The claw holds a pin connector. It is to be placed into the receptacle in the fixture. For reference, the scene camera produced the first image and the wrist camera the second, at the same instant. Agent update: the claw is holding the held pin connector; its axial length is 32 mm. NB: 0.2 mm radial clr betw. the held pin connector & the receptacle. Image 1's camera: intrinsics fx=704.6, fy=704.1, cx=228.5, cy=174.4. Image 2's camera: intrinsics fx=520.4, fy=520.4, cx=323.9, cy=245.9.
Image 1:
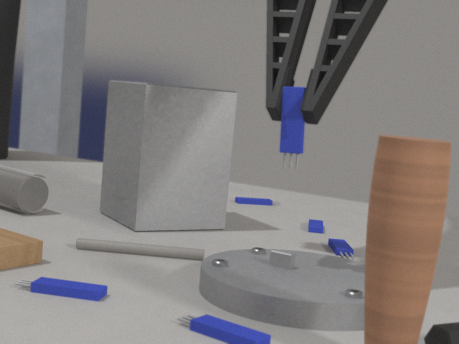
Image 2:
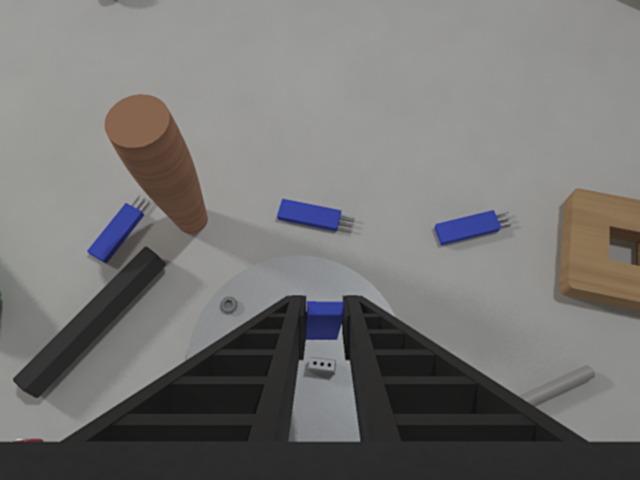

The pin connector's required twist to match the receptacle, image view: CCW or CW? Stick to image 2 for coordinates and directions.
CW

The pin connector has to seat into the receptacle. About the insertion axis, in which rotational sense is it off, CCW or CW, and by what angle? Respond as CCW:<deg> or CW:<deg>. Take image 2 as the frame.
CCW:7.1

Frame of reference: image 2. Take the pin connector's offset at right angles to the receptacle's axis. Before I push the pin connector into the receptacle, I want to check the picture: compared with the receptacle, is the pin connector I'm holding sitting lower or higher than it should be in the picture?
higher

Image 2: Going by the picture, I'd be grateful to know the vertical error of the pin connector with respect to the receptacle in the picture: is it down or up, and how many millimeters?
Up, 1 mm

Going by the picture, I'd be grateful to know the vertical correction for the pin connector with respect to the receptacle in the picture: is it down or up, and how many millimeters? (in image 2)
Down, 1 mm

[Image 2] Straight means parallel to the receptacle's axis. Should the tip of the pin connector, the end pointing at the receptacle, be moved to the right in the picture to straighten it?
Yes
